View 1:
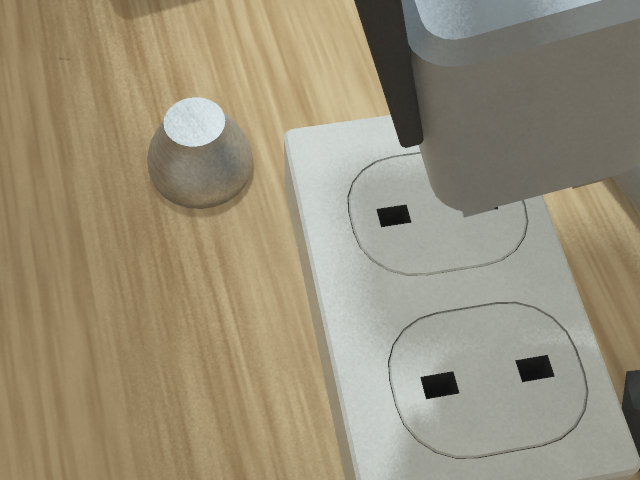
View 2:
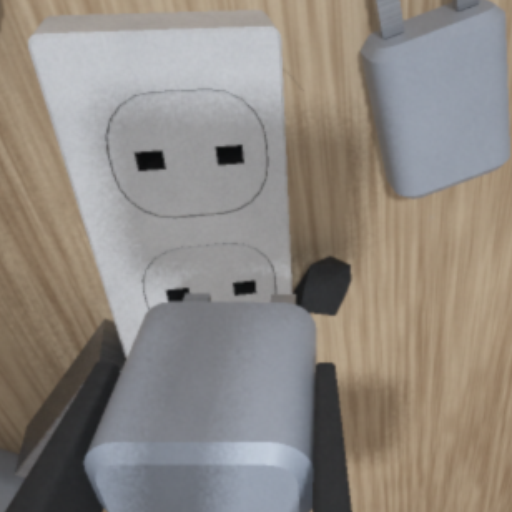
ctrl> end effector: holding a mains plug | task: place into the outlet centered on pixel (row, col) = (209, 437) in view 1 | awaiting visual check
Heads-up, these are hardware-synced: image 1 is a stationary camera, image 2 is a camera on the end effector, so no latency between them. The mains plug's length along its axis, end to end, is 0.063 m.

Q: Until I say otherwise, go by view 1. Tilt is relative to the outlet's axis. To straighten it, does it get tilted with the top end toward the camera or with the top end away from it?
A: Top away
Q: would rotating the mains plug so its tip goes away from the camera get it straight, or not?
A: no
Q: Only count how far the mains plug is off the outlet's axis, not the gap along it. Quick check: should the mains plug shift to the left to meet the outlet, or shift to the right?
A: It should shift to the left.
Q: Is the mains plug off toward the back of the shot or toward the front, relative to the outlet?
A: Toward the front
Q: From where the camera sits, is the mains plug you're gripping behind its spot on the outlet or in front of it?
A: In front
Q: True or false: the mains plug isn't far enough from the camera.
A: True
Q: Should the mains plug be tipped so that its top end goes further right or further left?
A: right
